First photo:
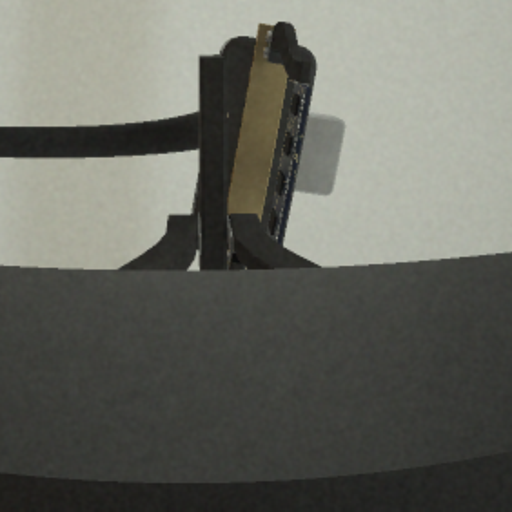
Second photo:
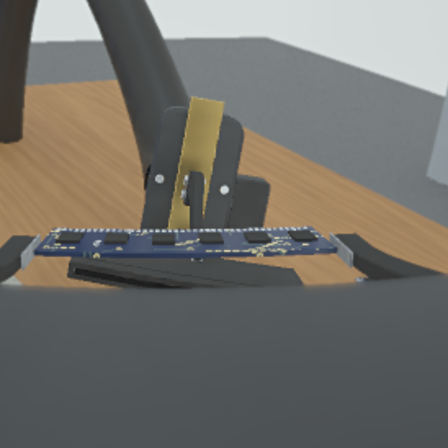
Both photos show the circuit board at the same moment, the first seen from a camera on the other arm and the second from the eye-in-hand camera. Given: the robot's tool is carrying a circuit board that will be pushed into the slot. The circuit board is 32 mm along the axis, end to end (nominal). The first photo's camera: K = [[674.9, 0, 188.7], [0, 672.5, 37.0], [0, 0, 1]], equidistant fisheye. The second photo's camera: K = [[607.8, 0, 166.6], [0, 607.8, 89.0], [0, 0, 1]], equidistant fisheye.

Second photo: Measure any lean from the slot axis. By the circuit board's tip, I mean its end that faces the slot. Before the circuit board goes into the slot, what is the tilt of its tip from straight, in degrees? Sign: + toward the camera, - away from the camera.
-1.7°

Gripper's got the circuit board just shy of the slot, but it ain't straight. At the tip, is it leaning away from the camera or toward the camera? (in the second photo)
Away

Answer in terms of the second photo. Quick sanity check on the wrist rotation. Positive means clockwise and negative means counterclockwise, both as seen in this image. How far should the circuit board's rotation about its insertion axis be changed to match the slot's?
10.1°

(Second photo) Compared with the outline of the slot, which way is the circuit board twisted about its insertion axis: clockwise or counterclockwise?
It's twisted counterclockwise.

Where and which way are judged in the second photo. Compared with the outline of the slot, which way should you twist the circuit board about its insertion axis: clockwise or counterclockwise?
Twist it clockwise.

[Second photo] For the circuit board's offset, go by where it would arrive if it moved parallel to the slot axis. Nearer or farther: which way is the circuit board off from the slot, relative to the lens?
Nearer
